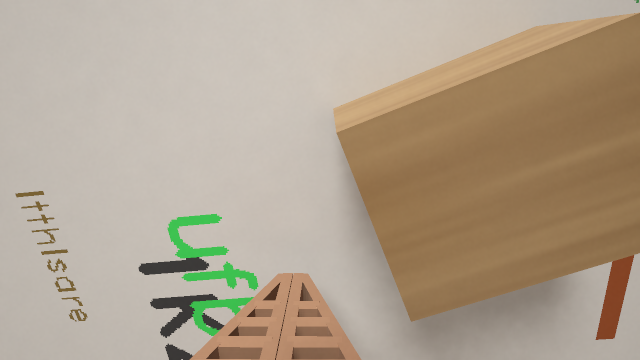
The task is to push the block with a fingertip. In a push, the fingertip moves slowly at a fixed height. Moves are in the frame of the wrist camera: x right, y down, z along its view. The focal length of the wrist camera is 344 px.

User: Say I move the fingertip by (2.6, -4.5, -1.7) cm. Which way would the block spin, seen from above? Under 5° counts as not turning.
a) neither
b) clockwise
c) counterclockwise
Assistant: b

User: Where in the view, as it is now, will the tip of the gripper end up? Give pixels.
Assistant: (392, 126)

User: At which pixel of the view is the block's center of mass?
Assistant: (475, 168)
